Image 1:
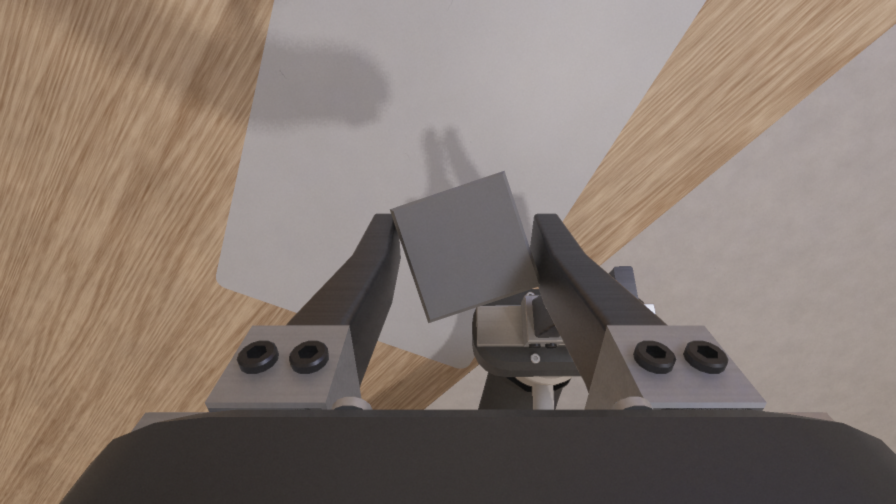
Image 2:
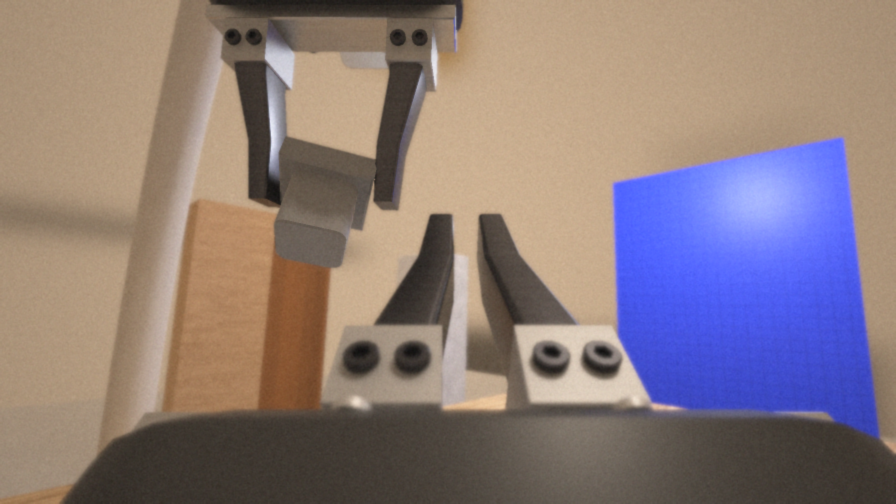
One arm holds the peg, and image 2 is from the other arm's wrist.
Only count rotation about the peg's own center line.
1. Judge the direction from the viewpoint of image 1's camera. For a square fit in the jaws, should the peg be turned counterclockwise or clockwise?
clockwise
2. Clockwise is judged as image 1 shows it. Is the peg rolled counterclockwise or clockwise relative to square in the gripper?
counterclockwise
